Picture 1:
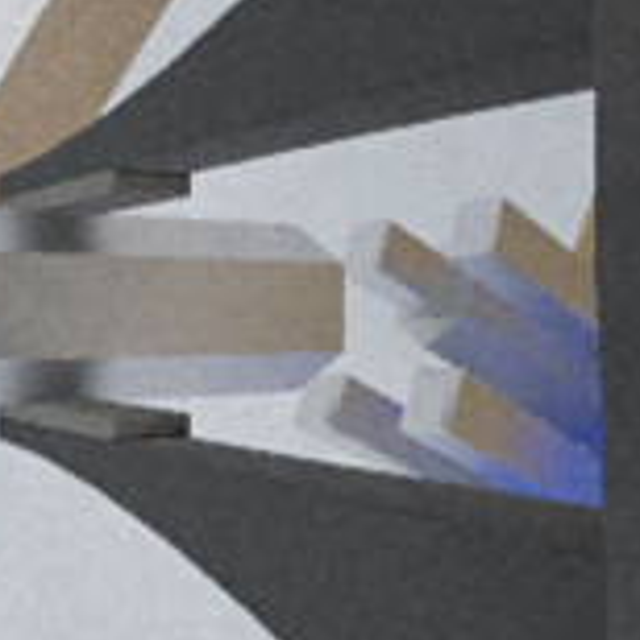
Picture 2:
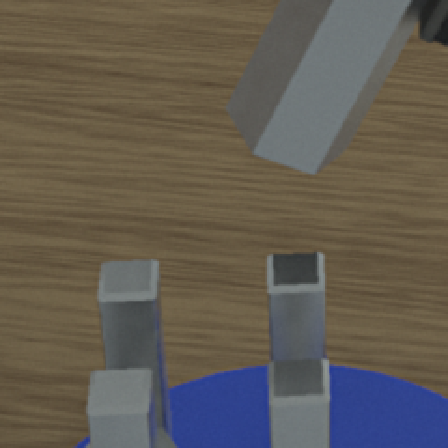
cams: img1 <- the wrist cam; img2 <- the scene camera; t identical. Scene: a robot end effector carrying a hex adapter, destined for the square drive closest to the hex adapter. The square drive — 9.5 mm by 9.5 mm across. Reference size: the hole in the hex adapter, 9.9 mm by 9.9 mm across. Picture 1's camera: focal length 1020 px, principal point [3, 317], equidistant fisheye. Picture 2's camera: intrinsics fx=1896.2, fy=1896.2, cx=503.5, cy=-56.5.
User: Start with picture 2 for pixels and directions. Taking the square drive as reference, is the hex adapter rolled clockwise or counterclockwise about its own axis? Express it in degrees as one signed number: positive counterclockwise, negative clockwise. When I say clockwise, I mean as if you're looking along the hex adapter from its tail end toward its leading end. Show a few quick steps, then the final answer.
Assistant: Across its leading end, its midline runs from [228, 110] to [341, 150]
Matched to the square drive, that would run from [228, 113] to [341, 148]
So it's rolled about 4° clockwise
Final answer: -4
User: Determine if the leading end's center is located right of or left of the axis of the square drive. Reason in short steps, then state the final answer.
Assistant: Leading end at [285, 130], square drive at [295, 268]
Gap along the axis ≈ 27.6 mm
Pushed straight on, it lands at [289, 259]
Its miss has a component of 6.1 px left
Scale that way ≈ 6.0 px/mm
Offset = 6.1 / 6.0 = 1.0 mm
Final answer: left
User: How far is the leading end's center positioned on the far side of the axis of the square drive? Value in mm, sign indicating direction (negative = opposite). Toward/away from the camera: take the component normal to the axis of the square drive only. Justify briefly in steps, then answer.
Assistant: Picture 2: leading end at [285, 130], square drive at [295, 268]
Picture 1: leading end at [298, 308], square drive at [426, 397]
Let g be the gap along the axis, d the offset away from picture 2's camera, and s the offset to the right in picture 2
s ≈ -1.0 mm
In picture 2 it looks 21.9 mm out along the axis: 0.74 g + 0.68 d = 21.9
In picture 1 it looks 19.4 mm out along the axis: 0.75 g - 0.62 d - 0.24 s = 19.4
Solving: g = 27.5 mm, d = 2.3 mm
Final answer: 2.3
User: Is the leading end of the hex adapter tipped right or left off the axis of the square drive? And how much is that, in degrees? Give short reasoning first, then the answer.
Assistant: Leading end at [285, 130]
20 mm back along its center line: [335, 37]
If it were straight, that would be at [282, 29]
The difference has a component of 53.2 px right
At about 6.48 px/mm, that's 53.2 / 6.48 = 8.2 mm
Its tail end leans asin(8.2 / 20) = 24° that way, so its leading end points left
Final answer: 24° left
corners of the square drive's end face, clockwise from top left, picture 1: [414, 372], [453, 371], [439, 424], [399, 423]
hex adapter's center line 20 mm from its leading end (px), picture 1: [161, 307]
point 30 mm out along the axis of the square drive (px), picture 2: [291, 127]
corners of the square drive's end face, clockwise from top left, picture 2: [271, 253], [318, 251], [320, 283], [272, 286]
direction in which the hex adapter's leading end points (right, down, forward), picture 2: [-0.44, 0.78, 0.45]
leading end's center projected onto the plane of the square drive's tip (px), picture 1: [440, 390]
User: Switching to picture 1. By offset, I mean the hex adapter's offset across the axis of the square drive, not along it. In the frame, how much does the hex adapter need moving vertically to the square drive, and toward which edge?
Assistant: 1.8 mm, toward the bottom edge
